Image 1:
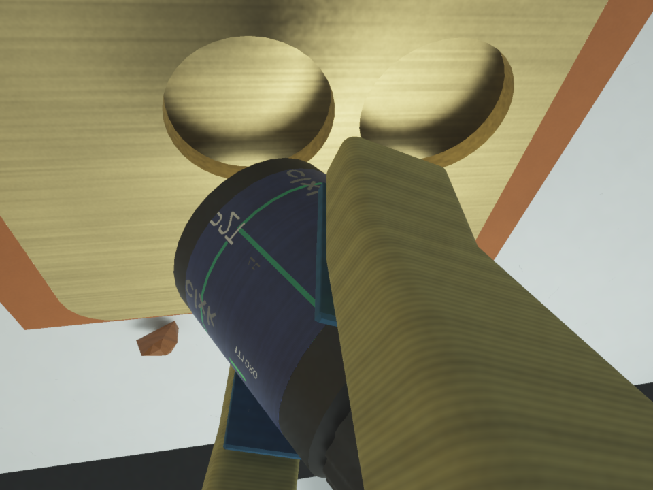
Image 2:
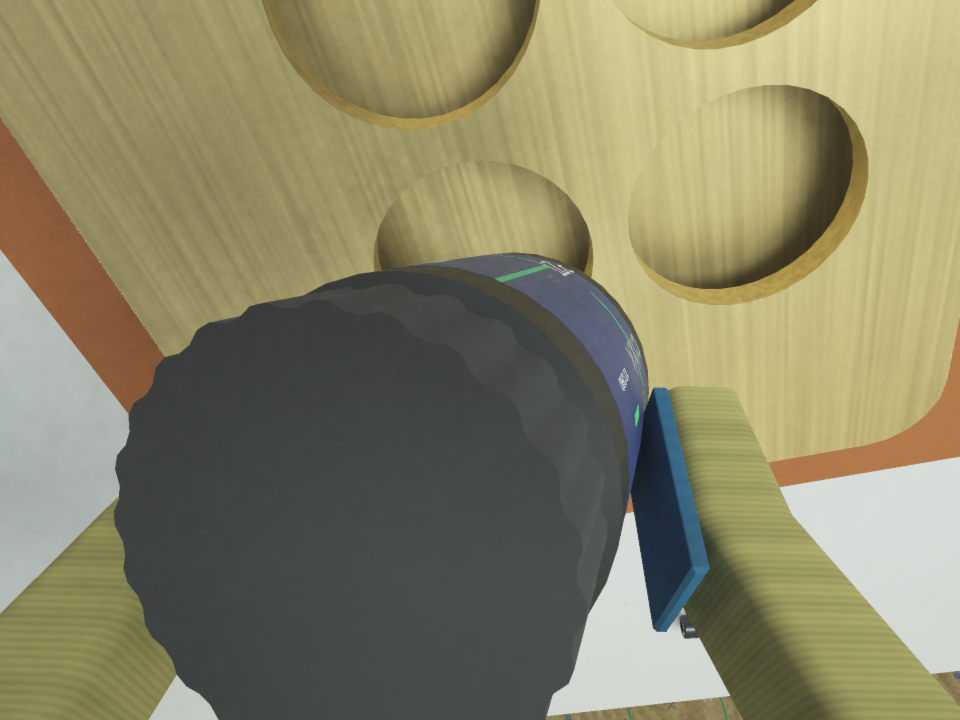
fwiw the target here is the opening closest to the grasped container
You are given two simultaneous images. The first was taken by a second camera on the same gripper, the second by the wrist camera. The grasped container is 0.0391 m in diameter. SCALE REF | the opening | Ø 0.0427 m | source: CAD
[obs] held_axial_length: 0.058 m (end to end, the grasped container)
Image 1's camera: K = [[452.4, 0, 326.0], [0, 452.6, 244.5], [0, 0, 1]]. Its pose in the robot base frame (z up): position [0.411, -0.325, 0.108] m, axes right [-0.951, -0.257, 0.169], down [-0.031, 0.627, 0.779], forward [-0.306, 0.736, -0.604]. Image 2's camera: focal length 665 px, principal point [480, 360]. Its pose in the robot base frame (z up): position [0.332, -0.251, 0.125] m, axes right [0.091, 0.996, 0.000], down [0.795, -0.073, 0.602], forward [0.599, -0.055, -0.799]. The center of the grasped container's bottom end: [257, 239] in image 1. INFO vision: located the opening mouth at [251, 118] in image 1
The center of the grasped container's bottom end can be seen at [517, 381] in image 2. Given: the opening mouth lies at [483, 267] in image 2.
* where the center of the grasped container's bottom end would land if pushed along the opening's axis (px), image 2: [509, 268]
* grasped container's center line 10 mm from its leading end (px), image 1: [284, 265]
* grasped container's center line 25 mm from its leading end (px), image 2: [466, 428]
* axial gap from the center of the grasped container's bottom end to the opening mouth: 35 mm
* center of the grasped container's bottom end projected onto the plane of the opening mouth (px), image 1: [247, 134]
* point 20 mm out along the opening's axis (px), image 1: [258, 173]
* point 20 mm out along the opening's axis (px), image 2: [483, 325]
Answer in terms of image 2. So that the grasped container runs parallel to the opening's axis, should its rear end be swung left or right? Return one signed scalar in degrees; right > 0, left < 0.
16
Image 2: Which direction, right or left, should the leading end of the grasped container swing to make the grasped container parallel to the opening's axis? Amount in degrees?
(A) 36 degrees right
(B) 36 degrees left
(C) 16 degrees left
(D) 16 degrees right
C
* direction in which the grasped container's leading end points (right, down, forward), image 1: [-0.63, -0.53, 0.57]
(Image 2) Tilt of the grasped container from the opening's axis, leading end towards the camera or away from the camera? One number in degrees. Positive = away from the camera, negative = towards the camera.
26
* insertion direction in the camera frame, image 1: [-0.17, -0.78, 0.60]
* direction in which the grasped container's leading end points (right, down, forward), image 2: [0.29, -0.19, 0.94]
